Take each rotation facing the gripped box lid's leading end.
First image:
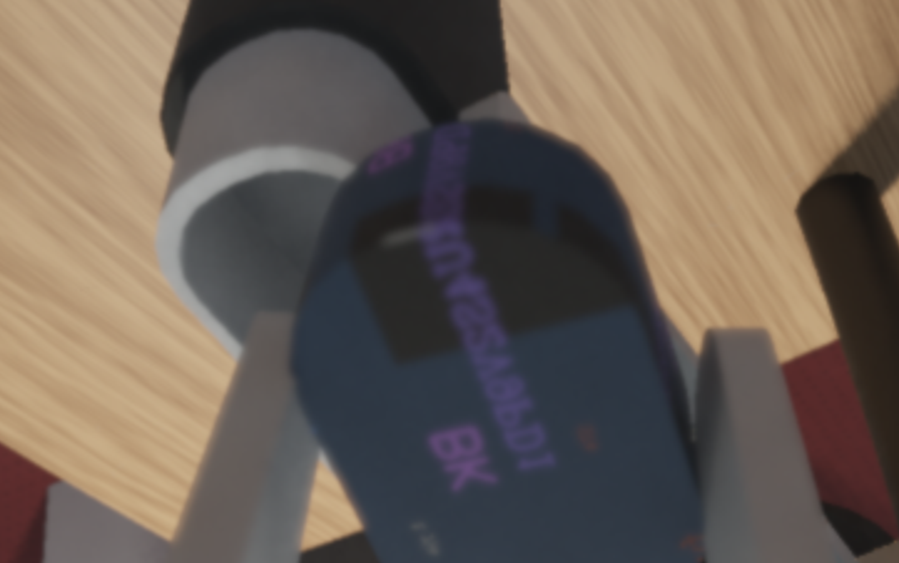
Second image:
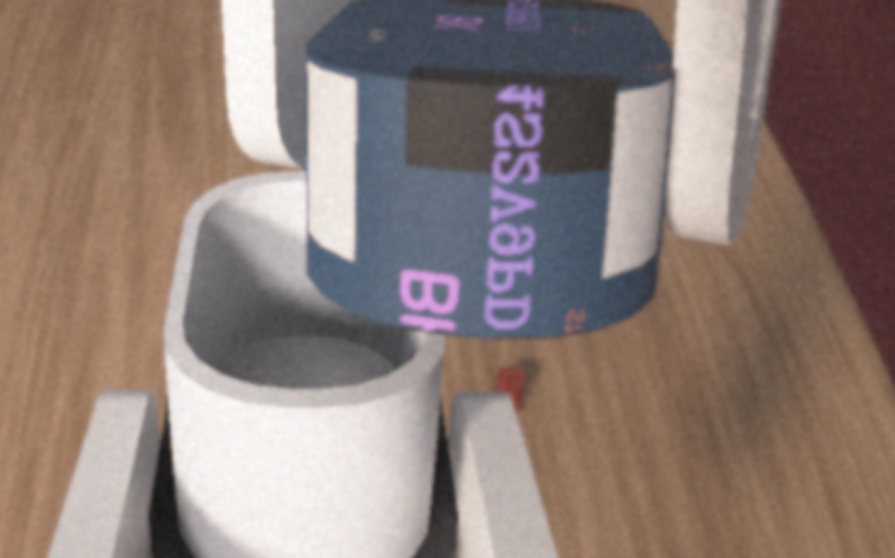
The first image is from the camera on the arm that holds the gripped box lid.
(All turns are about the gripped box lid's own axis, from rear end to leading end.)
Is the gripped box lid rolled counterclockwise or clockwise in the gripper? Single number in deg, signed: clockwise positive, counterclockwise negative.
20
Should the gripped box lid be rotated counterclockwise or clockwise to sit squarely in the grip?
Counterclockwise
